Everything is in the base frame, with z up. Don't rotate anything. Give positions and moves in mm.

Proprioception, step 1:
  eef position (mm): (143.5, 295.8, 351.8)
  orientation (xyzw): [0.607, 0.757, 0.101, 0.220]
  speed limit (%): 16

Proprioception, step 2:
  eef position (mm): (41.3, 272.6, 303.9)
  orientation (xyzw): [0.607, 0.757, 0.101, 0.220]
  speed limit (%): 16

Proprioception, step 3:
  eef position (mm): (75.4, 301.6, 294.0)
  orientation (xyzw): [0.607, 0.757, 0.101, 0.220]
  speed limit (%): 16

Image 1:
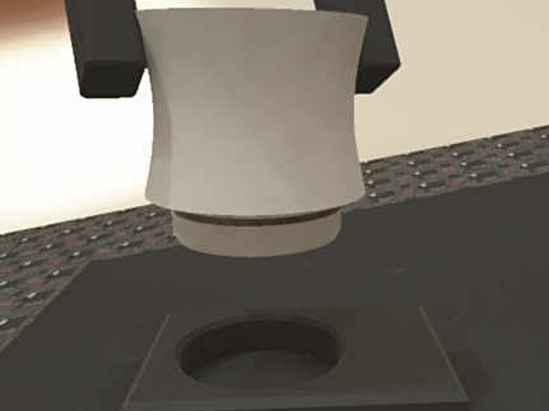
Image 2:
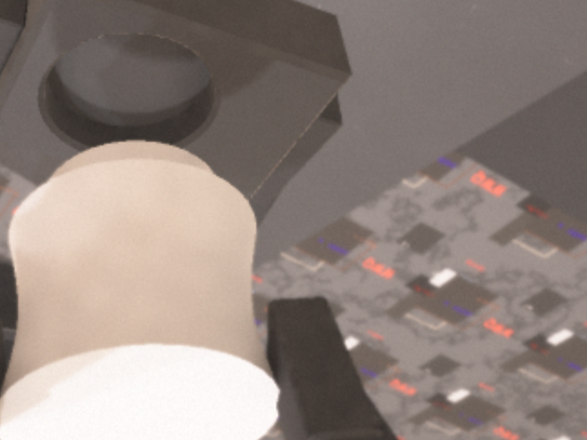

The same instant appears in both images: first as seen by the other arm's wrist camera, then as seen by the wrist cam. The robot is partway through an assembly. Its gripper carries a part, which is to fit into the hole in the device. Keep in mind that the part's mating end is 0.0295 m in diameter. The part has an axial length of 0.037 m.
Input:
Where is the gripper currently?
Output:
(75.4, 301.6, 294.0)

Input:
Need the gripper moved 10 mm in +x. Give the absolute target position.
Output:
(85.4, 301.6, 294.0)
